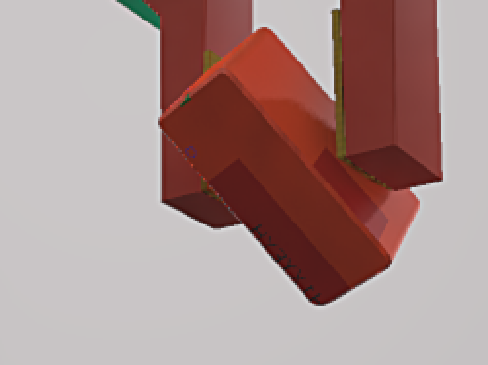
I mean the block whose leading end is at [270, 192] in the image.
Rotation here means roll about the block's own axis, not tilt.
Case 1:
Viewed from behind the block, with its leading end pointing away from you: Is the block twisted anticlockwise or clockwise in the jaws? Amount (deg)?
19 deg clockwise

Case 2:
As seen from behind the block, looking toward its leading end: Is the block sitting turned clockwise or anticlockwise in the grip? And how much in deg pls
19 deg clockwise

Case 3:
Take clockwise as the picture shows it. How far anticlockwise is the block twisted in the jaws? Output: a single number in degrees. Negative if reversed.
+19

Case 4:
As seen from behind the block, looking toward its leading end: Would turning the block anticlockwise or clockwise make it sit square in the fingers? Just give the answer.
Anticlockwise
